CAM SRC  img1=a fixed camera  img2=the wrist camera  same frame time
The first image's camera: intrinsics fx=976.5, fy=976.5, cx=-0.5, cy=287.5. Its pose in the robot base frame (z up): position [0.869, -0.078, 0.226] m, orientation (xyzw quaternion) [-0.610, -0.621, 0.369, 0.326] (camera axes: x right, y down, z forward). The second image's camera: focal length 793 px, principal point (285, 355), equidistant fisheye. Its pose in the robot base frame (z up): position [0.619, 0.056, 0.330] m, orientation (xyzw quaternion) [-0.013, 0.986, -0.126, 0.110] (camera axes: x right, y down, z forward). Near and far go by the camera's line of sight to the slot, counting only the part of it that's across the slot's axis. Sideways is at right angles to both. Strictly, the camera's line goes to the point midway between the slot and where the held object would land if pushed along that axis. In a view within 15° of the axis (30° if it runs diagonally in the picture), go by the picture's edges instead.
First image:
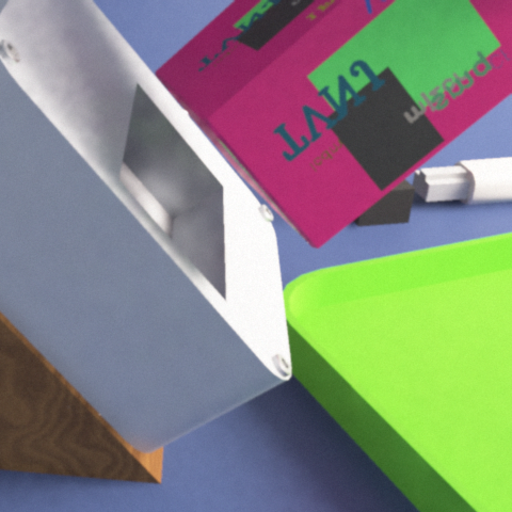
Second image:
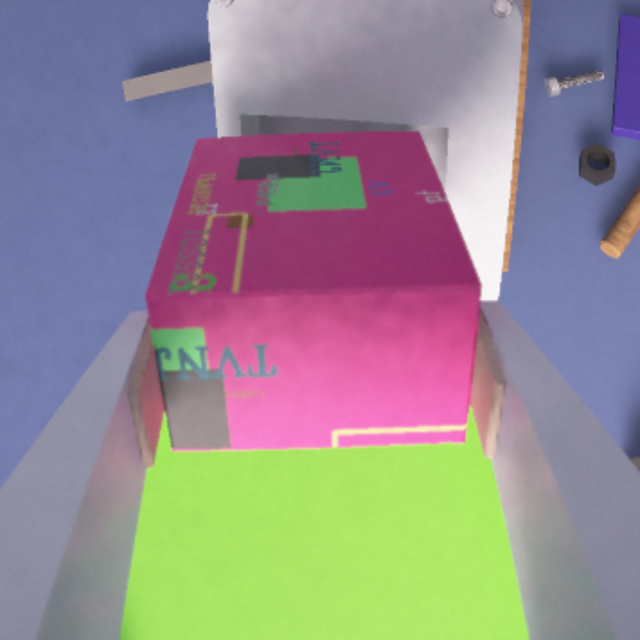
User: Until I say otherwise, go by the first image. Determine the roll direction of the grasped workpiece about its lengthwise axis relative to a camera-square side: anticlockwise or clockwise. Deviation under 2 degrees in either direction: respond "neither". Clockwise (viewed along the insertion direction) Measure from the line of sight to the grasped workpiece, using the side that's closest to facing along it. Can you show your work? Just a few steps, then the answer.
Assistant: Across its leading end, its midline runs from (177, 96) to (272, 207)
Square to the camera, that would run from (175, 95) to (276, 211)
So it's rolled about 19° anticlockwise
Final answer: Anticlockwise

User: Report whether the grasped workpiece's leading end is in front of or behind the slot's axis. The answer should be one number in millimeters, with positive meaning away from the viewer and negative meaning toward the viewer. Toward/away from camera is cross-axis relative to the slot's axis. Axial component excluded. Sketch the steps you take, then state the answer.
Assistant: The first image: leading end at (225, 153), slot at (178, 183)
The second image: leading end at (310, 194), slot at (342, 180)
Let g be the gap along the axis, d the offset away from the first image's camera, and s the offset downward in the first image
s ≈ 0.6 mm
In the first image it looks 12.6 mm out along the axis: 0.96 g + 0.27 d = 12.6
In the second image it looks -5.7 mm across the axis (right is positive): 0.99 d + 0.13 s = -5.7
Solving: g = 14.8 mm, d = -5.8 mm
Final answer: -5.8

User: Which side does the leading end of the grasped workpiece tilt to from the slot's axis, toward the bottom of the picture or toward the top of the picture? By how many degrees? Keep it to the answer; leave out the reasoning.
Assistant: Down, 6 degrees

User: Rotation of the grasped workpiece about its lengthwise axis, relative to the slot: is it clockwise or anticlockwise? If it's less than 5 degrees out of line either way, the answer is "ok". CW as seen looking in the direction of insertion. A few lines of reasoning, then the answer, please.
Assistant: Across its leading end, its midline runs from (177, 96) to (272, 207)
Matched to the slot, that would run from (177, 96) to (272, 207)
So it's rolled about 0°
Final answer: ok

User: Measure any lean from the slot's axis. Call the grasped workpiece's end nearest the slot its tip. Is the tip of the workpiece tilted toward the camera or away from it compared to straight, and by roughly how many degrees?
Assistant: Toward the camera, 14°

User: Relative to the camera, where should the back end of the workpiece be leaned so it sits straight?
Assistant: Toward the camera

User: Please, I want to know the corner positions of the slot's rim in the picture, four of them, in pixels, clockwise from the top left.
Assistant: (137, 82), (223, 186), (226, 303), (119, 179)

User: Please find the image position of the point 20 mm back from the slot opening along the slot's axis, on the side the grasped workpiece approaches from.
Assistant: (248, 134)

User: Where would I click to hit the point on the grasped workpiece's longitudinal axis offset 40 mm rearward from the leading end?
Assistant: (369, 30)

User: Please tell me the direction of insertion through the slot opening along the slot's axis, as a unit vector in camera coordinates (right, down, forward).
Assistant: [-0.72, 0.51, 0.47]

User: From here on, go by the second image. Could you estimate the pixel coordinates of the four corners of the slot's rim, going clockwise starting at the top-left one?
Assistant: (239, 114), (448, 128), (441, 247), (248, 228)

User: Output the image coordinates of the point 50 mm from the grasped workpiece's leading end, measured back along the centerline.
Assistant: (313, 284)

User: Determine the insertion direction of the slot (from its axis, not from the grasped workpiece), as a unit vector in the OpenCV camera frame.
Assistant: [0.28, -0.57, 0.77]

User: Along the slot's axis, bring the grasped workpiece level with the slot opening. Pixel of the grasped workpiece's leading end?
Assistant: (323, 174)

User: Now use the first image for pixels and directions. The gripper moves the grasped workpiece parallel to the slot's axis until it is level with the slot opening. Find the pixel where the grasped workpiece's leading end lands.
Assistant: (173, 189)
